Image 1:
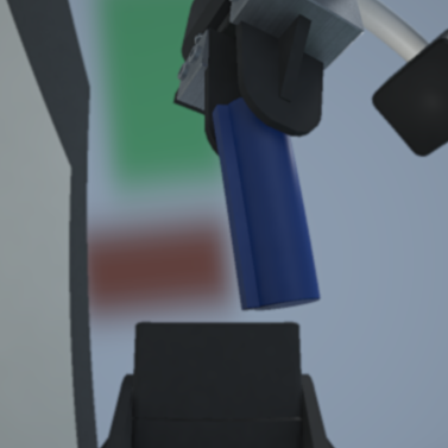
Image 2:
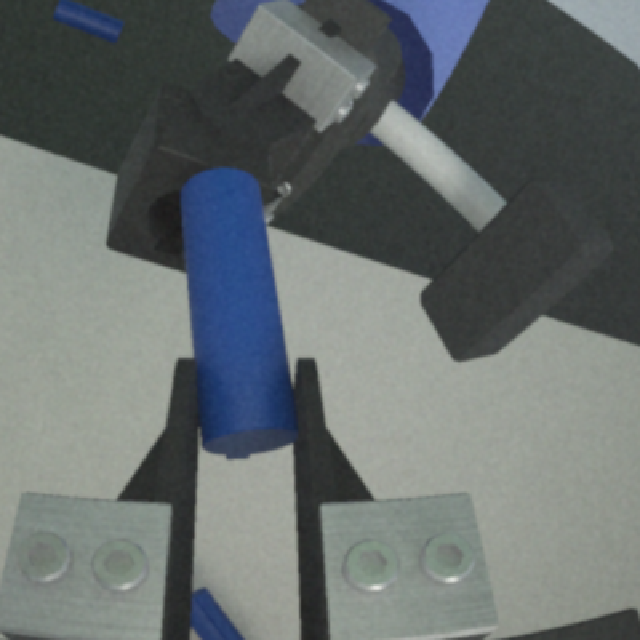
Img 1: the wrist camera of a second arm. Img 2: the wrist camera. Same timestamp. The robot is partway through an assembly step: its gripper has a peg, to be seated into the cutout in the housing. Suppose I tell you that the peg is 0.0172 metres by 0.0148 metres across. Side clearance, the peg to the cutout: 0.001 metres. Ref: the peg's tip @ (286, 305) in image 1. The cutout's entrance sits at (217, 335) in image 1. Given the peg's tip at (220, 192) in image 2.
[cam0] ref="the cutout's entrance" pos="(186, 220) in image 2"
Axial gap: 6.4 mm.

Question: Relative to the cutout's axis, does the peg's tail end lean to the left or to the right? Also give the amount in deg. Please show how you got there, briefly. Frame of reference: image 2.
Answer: Tip at (220, 192)
30 mm back along its center line: (238, 339)
If it were straight, that would be at (223, 322)
The difference has a component of 16.3 px to the right
At about 6.4 px/mm, that's 16.3 / 6.4 = 2.5 mm
Its tail end leans asin(2.5 / 30) = 5° that way, so its tip points to the left
Final answer: right, 5°

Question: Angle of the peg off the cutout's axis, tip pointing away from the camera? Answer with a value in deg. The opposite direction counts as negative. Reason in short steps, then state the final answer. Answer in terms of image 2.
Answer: Tip at (220, 192)
30 mm back along its center line: (238, 339)
If it were straight, that would be at (223, 322)
The difference has a component of 20.9 px further from the camera
At about 3.77 px/mm, that's 20.9 / 3.77 = 5.5 mm
Its tail end leans asin(5.5 / 30) = 11° that way, so its tip points nearer to the camera
Final answer: -11

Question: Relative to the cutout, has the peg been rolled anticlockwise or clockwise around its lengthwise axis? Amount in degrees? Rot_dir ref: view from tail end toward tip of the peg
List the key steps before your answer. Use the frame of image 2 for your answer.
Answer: Across its tip, its midline runs from (181, 191) to (258, 194)
Matched to the cutout, that would run from (184, 184) to (254, 200)
So it's rolled about 15° anticlockwise
Final answer: anticlockwise, 15°

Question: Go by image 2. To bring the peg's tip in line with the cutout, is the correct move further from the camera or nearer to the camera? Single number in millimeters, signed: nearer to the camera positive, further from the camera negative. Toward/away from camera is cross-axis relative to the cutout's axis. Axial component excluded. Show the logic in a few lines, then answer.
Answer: Image 2: tip at (220, 192), cutout at (186, 220)
Image 1: tip at (286, 305), cutout at (217, 335)
Let g be the gap along the axis, d the offset away from image 2's camera, and s the offset to the right in image 2
s ≈ 6.6 mm
In image 2 it looks -5.5 mm out along the axis: 0.69 g + 0.72 d - 0.03 s = -5.5
In image 1 it looks 6.4 mm out along the axis: 0.98 g + 0.08 d + 0.17 s = 6.4
Solving: g = 6.5 mm, d = -13.6 mm
Final answer: -13.6
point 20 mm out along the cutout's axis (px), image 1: (217, 247)
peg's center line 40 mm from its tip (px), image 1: (258, 136)
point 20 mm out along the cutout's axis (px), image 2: (183, 295)
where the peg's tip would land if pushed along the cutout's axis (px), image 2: (219, 171)
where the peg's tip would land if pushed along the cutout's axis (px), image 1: (288, 334)

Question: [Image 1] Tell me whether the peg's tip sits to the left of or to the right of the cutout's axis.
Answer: right

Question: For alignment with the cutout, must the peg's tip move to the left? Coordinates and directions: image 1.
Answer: yes
